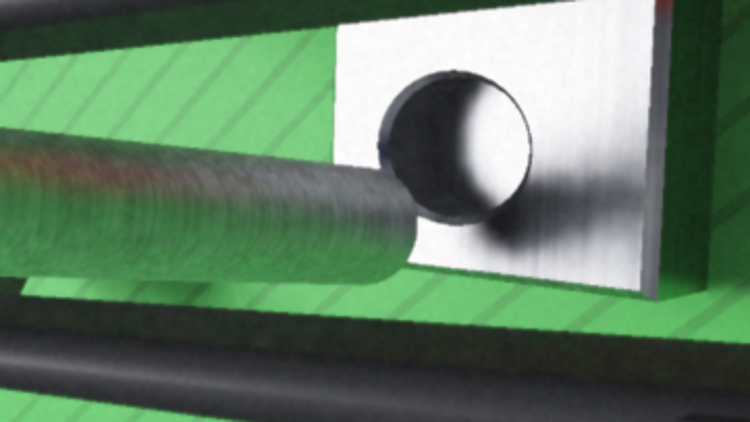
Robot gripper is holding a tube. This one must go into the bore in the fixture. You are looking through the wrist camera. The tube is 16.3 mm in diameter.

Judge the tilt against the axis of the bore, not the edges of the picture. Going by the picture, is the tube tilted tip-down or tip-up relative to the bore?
tip-down
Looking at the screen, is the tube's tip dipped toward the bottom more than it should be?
Yes
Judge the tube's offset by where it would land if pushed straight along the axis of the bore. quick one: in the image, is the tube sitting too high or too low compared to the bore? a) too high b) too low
b
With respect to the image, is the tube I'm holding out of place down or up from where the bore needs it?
down
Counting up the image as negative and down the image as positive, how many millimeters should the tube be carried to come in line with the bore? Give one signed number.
-9.2 mm
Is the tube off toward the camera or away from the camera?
away from the camera
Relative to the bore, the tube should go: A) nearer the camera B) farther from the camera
A
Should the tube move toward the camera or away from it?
toward
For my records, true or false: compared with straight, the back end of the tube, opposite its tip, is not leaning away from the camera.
True
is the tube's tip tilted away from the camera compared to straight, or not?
yes
